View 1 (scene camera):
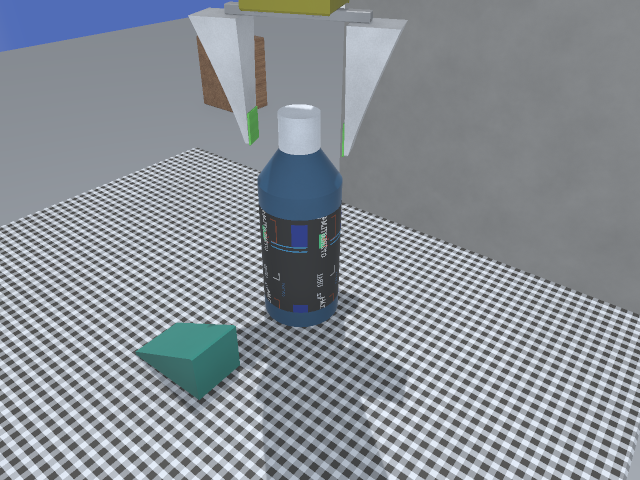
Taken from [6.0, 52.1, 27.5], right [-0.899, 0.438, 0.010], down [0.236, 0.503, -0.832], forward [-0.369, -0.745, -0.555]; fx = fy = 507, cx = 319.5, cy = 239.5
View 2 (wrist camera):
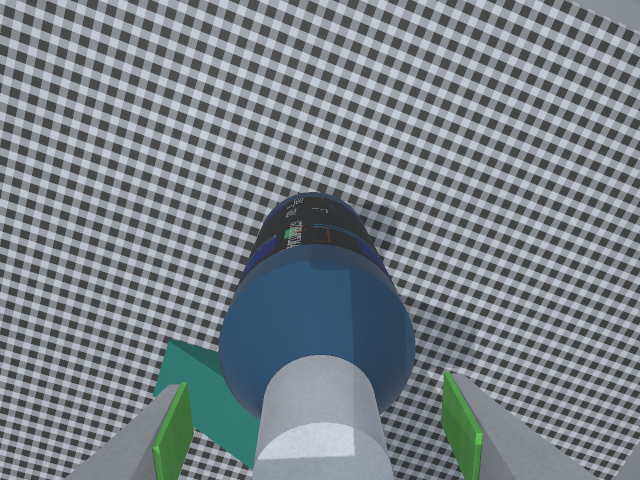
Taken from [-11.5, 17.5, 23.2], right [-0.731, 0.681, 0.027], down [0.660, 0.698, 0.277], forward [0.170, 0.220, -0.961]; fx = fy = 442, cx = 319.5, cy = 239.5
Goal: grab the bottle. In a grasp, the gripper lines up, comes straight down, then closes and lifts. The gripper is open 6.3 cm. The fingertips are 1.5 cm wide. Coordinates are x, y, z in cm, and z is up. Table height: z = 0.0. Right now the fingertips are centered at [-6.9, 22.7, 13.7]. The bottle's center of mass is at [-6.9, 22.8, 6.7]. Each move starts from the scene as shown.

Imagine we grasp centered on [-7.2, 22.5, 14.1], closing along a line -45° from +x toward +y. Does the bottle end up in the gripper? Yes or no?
Yes

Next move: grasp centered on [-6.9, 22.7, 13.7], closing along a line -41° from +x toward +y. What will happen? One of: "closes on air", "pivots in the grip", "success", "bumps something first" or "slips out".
success

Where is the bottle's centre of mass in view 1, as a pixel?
[300, 234]

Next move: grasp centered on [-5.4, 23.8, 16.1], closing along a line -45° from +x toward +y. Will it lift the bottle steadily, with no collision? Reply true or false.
false

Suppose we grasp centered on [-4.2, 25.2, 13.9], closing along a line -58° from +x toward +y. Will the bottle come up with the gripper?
No

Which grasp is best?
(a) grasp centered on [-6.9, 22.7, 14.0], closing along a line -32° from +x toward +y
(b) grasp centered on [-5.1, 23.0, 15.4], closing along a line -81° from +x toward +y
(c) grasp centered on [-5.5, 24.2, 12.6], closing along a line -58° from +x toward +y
(a)

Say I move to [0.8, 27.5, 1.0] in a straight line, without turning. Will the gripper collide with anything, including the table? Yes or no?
Yes

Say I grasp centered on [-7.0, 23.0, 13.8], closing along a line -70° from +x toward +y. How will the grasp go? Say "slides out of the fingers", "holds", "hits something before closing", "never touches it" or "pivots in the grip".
holds

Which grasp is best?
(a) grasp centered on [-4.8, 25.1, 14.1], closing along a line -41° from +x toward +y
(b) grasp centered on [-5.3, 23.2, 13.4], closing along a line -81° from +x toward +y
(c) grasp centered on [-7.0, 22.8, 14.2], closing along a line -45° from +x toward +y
(c)

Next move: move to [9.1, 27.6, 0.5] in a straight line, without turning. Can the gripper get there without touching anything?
No
